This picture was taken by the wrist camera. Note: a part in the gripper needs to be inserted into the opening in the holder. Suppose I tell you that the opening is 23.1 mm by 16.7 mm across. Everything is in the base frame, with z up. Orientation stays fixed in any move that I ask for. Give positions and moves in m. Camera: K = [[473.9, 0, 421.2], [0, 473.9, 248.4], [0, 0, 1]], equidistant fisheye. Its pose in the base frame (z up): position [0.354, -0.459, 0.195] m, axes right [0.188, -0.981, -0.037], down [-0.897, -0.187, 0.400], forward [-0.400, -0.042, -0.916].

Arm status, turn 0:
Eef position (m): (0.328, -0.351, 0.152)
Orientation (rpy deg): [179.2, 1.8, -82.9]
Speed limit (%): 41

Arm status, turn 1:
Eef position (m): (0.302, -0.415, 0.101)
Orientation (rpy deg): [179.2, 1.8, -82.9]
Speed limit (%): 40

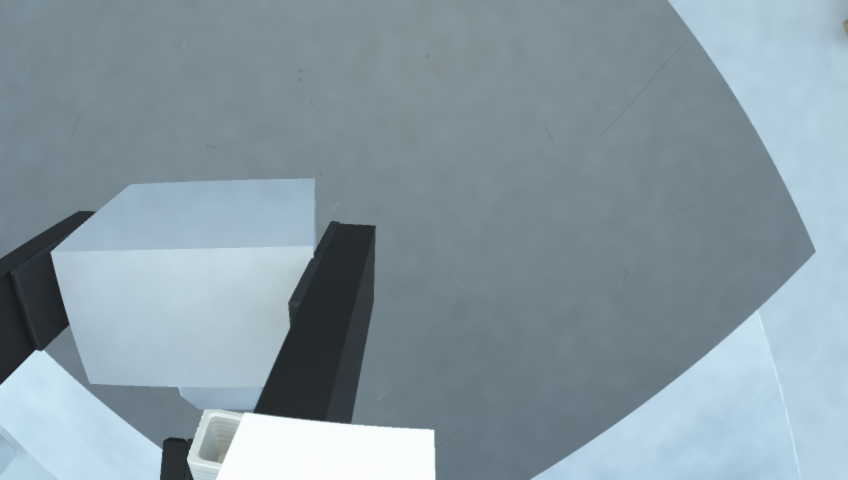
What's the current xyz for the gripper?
(0.302, -0.415, 0.101)
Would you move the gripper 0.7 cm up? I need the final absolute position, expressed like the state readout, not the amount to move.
(0.302, -0.415, 0.108)
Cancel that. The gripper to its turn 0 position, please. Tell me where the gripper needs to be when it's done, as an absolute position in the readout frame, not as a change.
(0.328, -0.351, 0.152)
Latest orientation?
[179.2, 1.8, -82.9]
